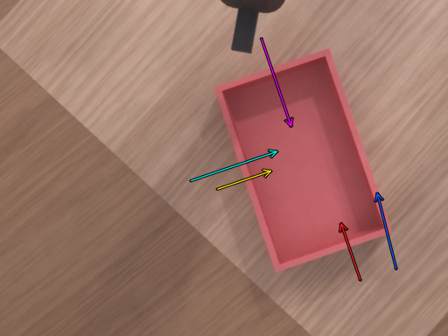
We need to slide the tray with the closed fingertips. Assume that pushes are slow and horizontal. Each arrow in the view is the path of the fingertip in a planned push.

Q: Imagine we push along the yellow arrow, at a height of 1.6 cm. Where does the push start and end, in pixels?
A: From (217, 189) to (270, 171)

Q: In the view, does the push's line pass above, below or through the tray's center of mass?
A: Through it

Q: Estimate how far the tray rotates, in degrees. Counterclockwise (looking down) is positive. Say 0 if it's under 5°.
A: 0
